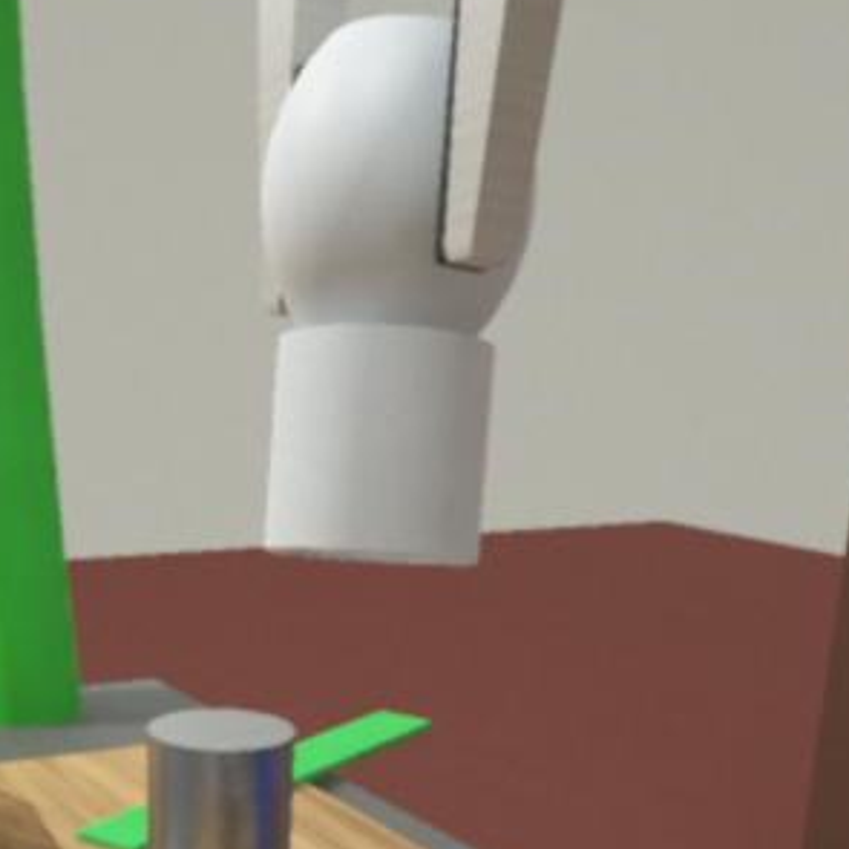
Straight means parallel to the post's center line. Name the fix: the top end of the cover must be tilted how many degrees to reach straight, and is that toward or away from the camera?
12 degrees toward the camera
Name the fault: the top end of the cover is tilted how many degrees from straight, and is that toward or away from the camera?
12 degrees away from the camera
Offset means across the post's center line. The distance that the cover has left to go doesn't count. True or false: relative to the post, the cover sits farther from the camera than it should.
False
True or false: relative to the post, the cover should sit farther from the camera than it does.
True
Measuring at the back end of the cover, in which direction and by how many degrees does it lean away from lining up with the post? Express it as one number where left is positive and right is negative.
-2°
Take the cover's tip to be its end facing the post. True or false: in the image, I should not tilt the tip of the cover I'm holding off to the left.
True
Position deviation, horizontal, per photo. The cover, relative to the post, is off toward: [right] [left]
Right
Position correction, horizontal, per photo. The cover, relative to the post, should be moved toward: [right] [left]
Left
